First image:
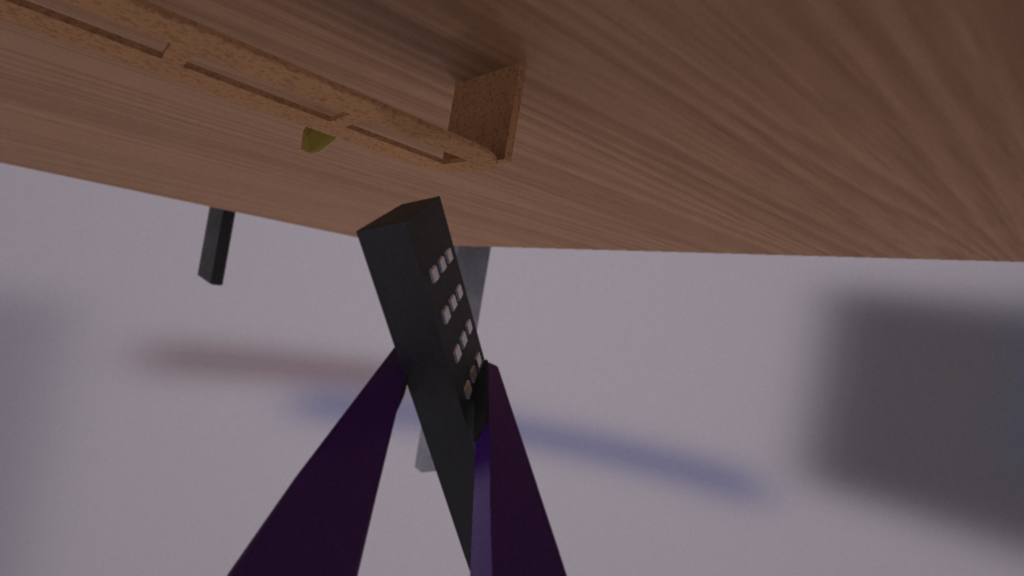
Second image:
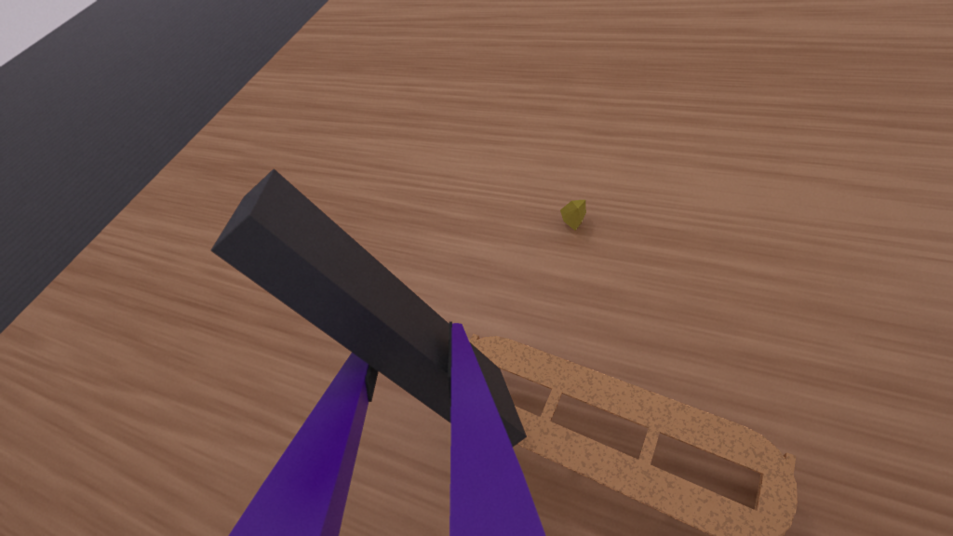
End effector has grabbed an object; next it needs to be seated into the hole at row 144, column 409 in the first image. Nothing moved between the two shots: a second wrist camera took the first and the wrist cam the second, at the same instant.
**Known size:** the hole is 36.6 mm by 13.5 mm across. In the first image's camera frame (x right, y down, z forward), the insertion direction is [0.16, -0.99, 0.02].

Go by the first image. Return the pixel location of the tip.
(402, 211)

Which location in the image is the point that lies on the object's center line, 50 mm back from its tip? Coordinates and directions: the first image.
(449, 369)

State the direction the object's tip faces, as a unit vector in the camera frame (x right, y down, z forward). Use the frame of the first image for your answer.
[-0.22, -0.92, -0.31]

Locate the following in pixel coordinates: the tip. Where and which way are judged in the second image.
(499, 409)

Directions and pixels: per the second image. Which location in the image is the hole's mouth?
(507, 386)

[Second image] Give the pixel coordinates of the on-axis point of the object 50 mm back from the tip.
(411, 338)

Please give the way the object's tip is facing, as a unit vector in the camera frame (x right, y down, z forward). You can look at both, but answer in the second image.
[0.60, 0.62, 0.50]

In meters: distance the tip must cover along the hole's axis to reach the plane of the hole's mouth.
0.0233 m

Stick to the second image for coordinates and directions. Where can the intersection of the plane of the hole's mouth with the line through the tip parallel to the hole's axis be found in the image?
(507, 427)

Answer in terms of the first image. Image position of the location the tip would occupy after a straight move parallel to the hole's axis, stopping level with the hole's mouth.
(416, 129)

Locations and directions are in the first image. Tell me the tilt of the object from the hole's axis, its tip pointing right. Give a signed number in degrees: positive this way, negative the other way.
-26

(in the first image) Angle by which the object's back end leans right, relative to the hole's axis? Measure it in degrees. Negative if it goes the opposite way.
26

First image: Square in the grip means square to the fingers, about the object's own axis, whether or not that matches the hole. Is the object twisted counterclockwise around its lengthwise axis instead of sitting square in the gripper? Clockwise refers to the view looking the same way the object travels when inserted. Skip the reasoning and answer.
yes

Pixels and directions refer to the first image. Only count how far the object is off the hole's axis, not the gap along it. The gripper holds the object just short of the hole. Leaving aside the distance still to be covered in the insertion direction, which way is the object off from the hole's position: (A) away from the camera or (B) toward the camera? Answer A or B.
B

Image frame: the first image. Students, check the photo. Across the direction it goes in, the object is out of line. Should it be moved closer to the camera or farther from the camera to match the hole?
Farther

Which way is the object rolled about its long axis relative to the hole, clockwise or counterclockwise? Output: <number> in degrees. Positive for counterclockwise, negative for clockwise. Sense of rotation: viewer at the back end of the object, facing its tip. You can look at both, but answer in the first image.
-40

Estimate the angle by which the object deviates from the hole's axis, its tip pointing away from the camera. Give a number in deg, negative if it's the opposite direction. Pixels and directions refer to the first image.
-15

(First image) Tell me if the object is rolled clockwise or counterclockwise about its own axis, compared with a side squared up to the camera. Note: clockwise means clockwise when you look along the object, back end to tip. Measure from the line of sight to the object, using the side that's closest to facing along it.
counterclockwise

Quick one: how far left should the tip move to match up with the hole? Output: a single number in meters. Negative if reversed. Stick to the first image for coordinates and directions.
0.0013

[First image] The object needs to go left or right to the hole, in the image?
Left

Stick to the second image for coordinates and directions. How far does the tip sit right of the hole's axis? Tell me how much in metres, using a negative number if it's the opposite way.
-0.0068

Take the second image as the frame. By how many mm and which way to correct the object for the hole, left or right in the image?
6.8 mm right
